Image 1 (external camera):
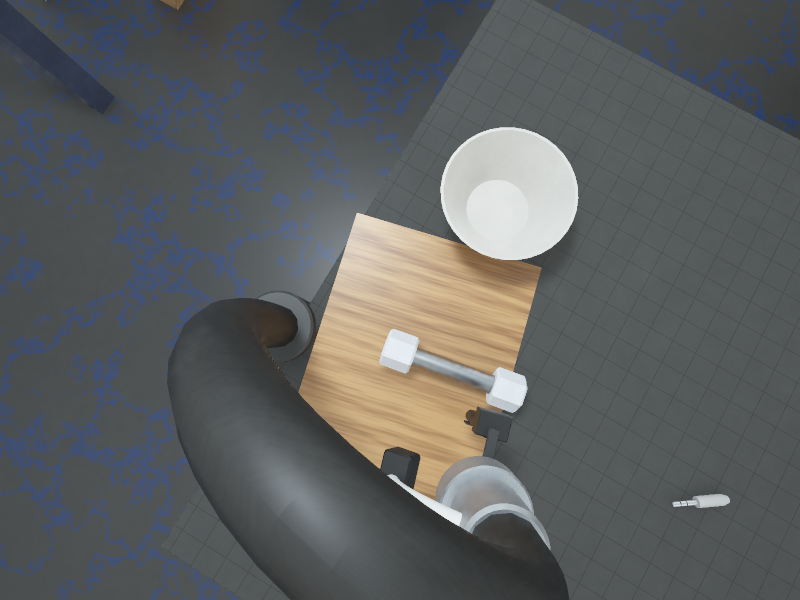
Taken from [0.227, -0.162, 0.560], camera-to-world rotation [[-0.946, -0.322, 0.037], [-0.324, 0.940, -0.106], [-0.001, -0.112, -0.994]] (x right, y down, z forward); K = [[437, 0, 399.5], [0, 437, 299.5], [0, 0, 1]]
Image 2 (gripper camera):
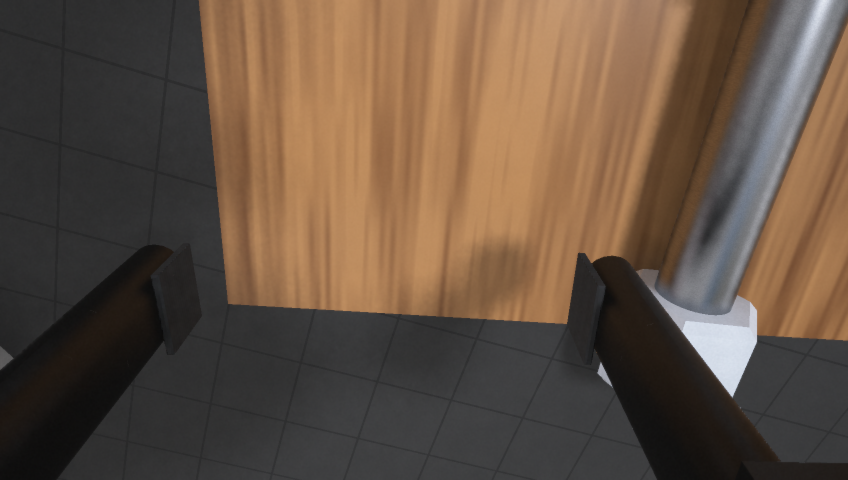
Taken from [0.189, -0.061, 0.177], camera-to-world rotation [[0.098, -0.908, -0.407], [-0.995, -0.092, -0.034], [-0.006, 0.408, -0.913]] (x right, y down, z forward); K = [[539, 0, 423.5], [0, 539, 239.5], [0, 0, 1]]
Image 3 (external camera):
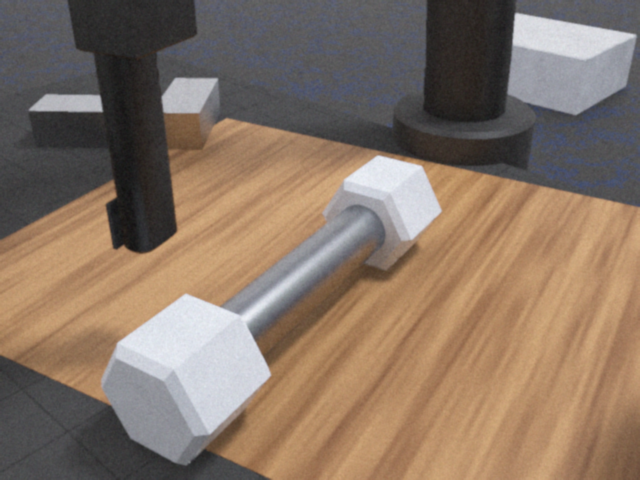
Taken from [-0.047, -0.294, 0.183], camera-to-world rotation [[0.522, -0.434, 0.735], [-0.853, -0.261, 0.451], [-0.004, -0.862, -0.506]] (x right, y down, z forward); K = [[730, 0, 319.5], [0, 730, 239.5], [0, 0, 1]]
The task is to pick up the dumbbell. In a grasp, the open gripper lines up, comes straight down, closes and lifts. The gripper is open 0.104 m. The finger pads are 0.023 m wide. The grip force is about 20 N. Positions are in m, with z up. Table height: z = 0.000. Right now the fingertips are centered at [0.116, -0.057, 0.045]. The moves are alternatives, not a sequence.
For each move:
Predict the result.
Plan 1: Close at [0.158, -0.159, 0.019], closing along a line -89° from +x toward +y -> It's held firmly, and lifts cleanly.
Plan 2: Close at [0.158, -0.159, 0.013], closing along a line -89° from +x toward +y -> It's held firmly, and lifts cleanly.
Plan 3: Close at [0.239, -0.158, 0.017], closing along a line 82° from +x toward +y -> It swings in the fingers, since they grip too far from its center of mass.
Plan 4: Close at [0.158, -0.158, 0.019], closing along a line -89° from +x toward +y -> It's held firmly, and lifts cleanly.
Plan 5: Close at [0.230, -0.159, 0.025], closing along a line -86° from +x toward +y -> It slips out of the fingers as they lift.
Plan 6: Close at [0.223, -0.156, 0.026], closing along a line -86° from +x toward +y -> It slips out of the fingers as they lift.
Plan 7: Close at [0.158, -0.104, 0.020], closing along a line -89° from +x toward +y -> A finger hits the dumbbell on the way in.
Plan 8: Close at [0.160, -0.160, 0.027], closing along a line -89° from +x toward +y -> It slips out of the fingers as they lift.
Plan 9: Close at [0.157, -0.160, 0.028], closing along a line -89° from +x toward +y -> It slips out of the fingers as they lift.
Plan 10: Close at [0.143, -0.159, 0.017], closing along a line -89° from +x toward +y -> It's held firmly, and lifts cleanly.
